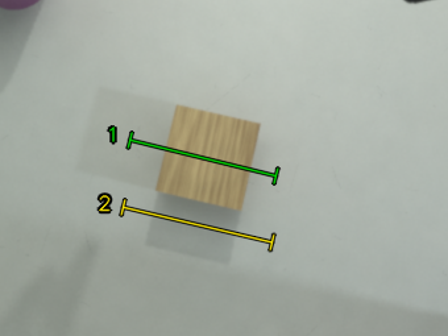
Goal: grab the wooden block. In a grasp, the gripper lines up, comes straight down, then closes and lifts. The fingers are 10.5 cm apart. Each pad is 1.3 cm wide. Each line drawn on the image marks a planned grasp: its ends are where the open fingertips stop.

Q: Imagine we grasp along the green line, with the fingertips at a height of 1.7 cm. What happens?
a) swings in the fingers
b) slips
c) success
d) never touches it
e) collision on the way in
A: c
